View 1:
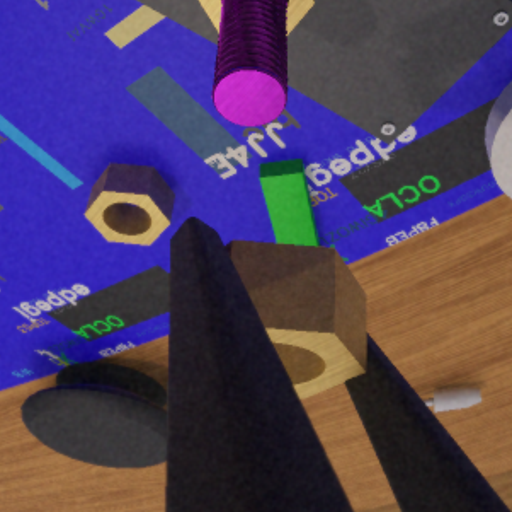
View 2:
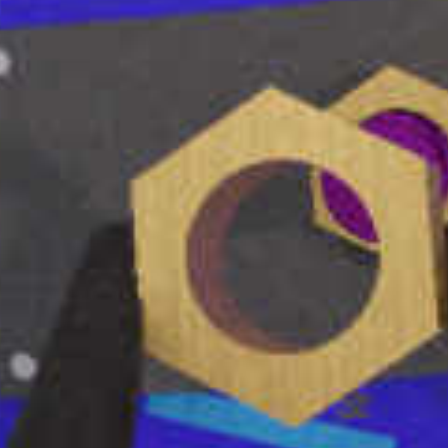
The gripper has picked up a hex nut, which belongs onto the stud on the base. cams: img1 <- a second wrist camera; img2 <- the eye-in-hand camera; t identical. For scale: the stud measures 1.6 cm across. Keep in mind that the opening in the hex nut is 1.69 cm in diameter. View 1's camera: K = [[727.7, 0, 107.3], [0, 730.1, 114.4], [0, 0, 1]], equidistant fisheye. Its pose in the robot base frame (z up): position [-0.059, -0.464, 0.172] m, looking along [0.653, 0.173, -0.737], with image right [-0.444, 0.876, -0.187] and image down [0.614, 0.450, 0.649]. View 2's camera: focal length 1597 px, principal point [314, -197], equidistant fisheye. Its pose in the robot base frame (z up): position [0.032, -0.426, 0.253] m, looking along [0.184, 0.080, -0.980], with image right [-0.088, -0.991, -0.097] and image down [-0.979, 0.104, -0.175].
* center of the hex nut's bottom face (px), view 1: [274, 285]
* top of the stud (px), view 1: [249, 99]
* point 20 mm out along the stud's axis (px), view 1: [244, 169]
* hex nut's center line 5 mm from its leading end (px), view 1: [272, 314]
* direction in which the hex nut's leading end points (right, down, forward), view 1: [0.18, -0.74, 0.65]
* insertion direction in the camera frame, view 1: [0.19, -0.65, 0.74]
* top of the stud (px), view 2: [384, 182]
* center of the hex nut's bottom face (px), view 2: [309, 257]
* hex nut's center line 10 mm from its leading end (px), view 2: [289, 257]
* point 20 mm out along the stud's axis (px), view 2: [374, 193]
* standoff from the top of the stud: 46.1 mm
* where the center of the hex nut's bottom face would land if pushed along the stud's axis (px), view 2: [347, 217]
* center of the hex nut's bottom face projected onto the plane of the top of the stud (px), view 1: [279, 97]

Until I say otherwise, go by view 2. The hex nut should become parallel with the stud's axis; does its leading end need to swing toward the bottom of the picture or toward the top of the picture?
up

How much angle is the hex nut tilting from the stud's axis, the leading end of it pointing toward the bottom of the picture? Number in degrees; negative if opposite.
6.1

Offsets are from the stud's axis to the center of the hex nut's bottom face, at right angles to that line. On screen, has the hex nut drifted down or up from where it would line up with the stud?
Down

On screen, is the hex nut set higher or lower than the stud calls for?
lower

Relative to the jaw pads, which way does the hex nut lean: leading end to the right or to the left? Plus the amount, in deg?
right, 10.4°

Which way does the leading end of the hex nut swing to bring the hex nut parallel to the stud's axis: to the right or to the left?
left
